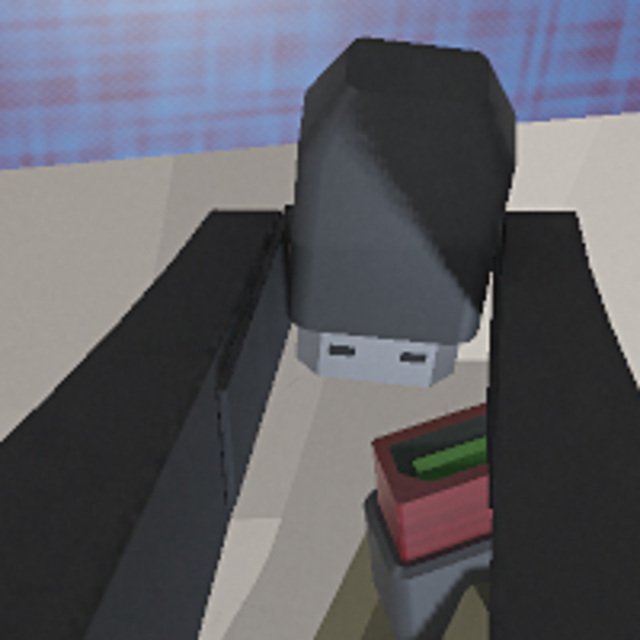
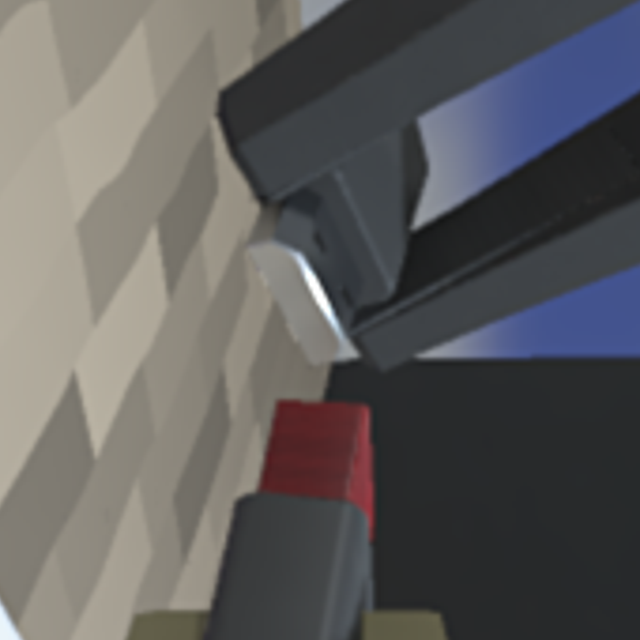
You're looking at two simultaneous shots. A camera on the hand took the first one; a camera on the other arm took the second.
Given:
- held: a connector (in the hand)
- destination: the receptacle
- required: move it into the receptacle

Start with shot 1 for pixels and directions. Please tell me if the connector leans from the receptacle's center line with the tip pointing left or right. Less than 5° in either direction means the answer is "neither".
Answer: Left
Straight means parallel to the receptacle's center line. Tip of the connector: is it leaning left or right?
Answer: Left.
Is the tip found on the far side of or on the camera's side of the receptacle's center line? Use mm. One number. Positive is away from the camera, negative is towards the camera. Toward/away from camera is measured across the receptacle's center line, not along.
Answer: 1.5
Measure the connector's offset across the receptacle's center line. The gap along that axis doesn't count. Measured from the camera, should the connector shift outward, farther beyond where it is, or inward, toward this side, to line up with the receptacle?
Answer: Inward
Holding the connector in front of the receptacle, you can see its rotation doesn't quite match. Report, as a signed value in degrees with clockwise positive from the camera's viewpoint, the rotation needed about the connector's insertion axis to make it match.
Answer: -22 degrees
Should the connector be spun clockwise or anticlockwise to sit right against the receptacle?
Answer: anticlockwise
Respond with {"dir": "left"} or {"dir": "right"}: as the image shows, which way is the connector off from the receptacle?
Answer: {"dir": "left"}
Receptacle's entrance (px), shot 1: (471, 443)
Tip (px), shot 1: (375, 362)
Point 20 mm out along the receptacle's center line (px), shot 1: (466, 307)
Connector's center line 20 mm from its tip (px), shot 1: (397, 212)
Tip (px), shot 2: (300, 305)
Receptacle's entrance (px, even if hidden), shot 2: (327, 462)
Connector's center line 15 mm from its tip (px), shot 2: (337, 205)
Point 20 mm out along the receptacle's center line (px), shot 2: (358, 295)
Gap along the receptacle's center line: 11.5 mm
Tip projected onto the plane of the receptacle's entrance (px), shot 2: (278, 407)
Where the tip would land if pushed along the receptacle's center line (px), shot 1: (382, 437)
